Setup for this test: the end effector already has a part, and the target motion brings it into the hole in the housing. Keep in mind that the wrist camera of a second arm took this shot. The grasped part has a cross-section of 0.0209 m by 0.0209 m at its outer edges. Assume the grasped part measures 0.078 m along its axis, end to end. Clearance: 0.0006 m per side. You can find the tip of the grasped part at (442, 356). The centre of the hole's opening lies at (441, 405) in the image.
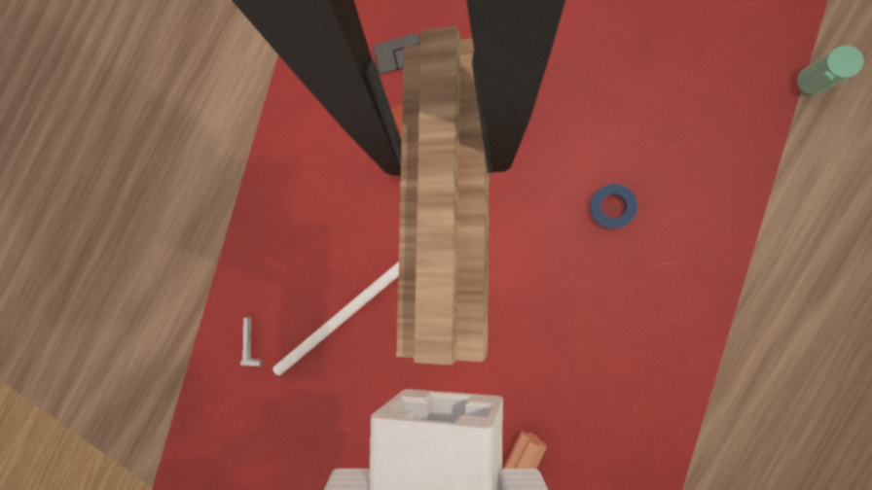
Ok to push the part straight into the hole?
Yes. It's lined up and straight, so slide it straight in.
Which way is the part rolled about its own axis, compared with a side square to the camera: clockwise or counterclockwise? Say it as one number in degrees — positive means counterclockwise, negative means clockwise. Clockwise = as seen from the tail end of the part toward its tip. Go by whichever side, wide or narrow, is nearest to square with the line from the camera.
-12
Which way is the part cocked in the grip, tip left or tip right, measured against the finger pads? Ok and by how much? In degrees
0°
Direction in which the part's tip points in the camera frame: [-0.02, 1.00, -0.07]
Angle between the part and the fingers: 61°
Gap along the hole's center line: 12 mm
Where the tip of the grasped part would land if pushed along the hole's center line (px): (441, 405)
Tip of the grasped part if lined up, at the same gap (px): (442, 356)
